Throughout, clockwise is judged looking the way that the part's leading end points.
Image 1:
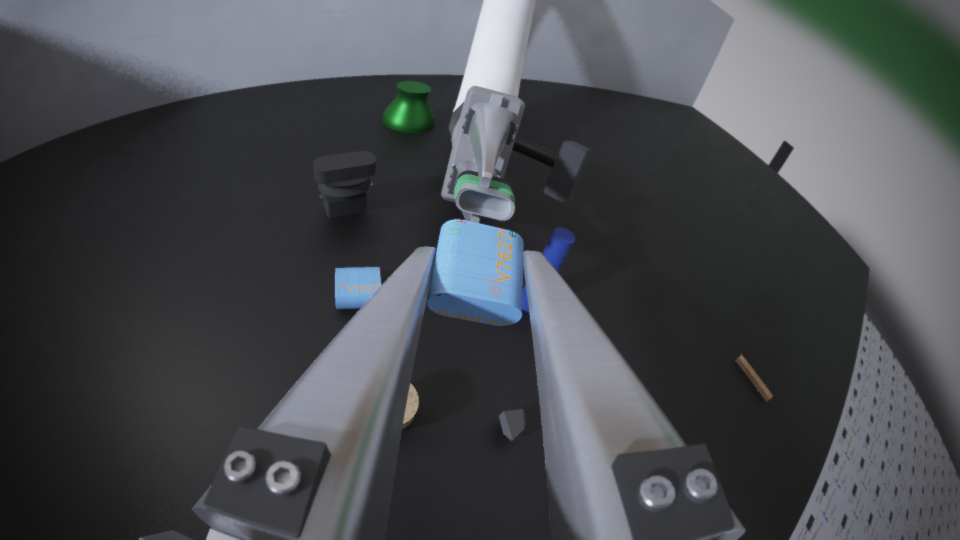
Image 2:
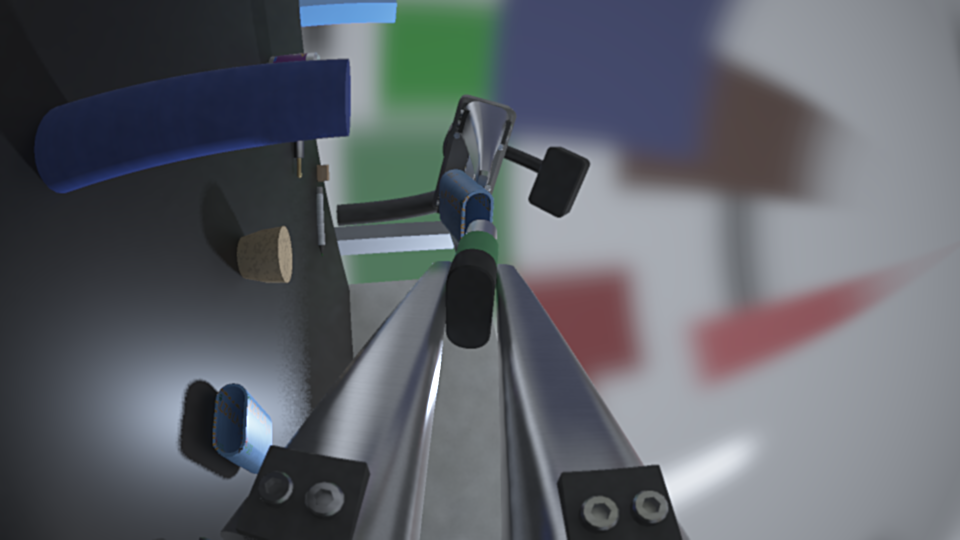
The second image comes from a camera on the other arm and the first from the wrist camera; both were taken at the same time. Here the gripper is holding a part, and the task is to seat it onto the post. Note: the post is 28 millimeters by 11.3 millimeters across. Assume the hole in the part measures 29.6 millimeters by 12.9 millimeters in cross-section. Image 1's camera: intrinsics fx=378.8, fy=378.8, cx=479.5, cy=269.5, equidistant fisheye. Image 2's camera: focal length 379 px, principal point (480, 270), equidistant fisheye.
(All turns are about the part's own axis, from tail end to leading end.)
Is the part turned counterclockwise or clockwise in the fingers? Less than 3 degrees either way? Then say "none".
Clockwise

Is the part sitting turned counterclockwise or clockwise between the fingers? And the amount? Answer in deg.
12.6 degrees clockwise

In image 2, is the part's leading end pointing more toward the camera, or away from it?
Toward
